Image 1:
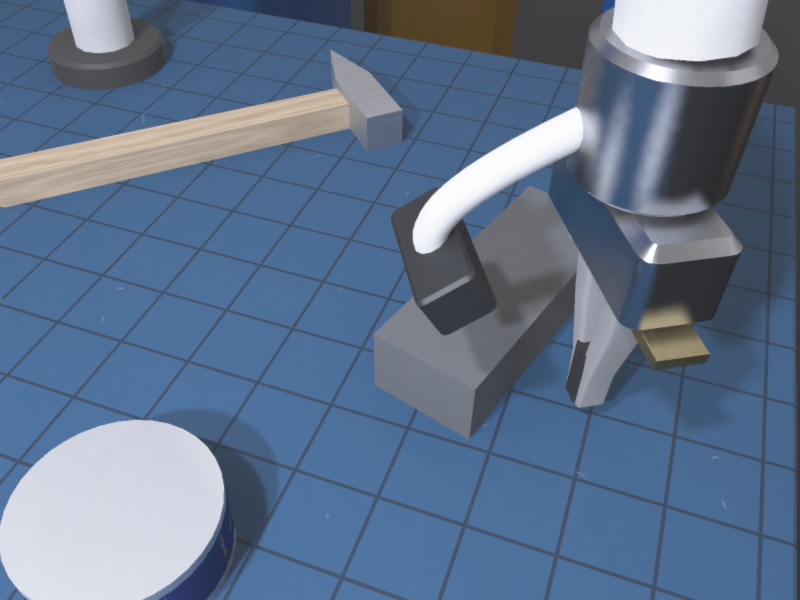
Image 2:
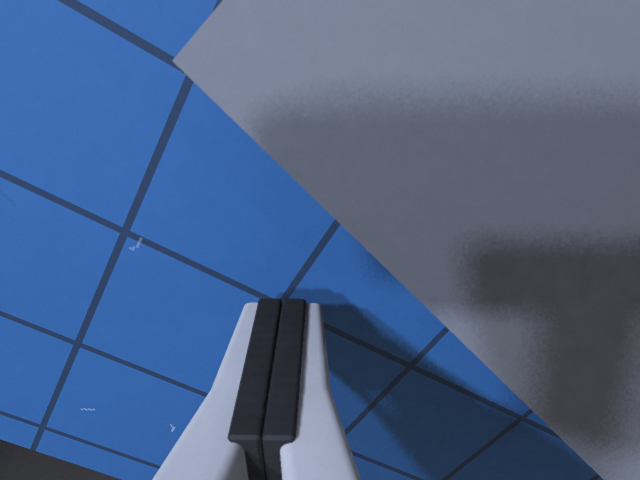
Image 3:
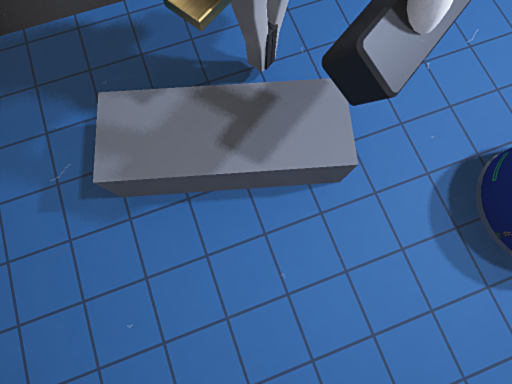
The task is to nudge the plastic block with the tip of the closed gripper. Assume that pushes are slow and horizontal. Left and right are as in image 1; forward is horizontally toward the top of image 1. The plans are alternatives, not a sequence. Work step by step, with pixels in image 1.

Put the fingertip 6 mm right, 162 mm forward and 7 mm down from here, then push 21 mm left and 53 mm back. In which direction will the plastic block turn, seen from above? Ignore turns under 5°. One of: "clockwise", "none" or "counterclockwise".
Center of mass: (502, 299)
Path: (548, 203) to (525, 257)
The line of the push goes through the center of mass.
That leaves almost no lever to turn it.
Answer: none

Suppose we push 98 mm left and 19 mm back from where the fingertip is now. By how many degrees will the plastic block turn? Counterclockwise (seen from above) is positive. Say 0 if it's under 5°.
Center of mass: (502, 299)
Path: (584, 392) to (381, 422)
Looking along the push, its line passes 65 mm left of the center of mass.
Pushing on the left turns it clockwise.
Answer: -17

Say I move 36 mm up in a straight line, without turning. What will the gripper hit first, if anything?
Path of the gripper's tip: (584, 392) to (598, 341)
Height above the table: 14 mm to 50 mm
Nothing is in the way.
Answer: Nothing
